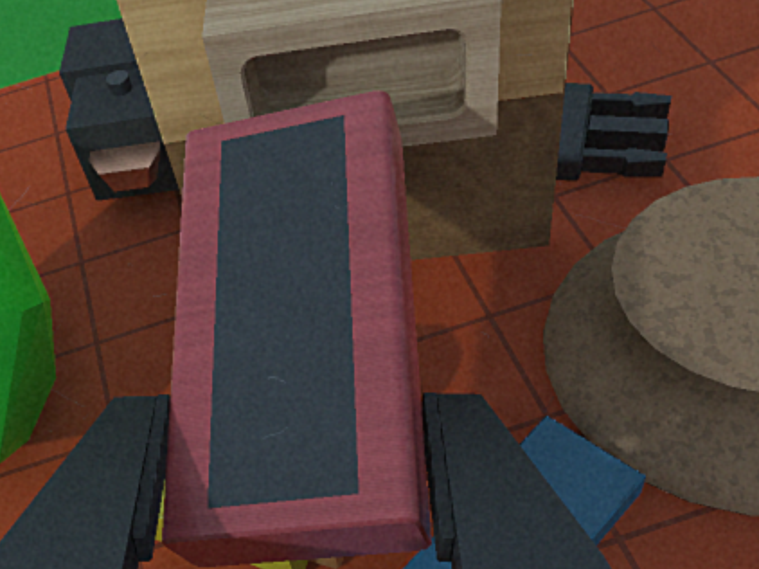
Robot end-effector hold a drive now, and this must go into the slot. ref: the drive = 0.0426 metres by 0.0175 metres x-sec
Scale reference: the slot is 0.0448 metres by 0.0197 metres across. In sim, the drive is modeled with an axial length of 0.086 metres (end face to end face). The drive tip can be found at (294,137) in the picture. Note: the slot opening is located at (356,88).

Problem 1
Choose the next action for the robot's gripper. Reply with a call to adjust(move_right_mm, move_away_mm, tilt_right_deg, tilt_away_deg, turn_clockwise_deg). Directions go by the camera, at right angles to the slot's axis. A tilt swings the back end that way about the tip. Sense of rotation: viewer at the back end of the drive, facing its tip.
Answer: adjust(13.1, -4.8, 0, -11, 7)
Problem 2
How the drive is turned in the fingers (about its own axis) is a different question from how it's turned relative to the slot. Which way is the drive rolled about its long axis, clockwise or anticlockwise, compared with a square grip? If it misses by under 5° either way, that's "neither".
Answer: anticlockwise
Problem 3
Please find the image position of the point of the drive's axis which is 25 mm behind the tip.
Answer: (294,237)
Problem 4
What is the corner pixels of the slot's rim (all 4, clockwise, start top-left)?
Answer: (241,61), (466,30), (466,113), (258,140)
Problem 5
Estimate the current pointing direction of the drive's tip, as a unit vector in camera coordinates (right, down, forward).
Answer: [0.00, -0.90, 0.44]
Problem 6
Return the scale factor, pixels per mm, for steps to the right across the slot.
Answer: 4.8
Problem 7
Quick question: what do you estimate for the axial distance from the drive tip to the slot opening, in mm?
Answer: 9.1 mm
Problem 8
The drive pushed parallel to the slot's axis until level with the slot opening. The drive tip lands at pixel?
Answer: (294,110)
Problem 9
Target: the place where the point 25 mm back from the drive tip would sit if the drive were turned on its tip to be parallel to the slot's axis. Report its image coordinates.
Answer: (293,221)
